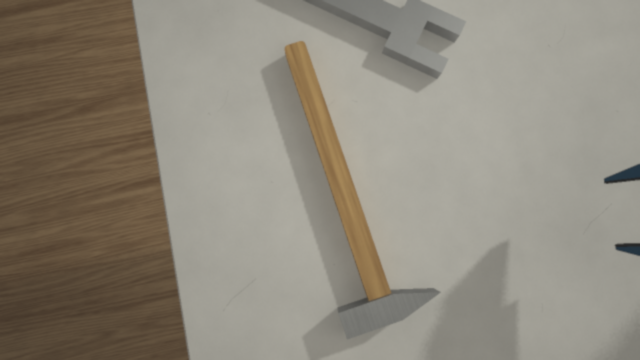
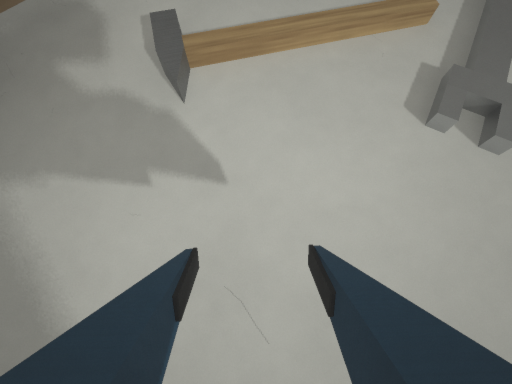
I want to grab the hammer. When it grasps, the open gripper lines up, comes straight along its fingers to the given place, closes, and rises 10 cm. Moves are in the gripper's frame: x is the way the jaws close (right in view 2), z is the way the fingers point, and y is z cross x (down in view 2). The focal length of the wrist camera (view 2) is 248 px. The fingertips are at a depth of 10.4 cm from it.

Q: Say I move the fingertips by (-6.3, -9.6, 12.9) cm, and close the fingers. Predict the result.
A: It's held firmly, and lifts cleanly.
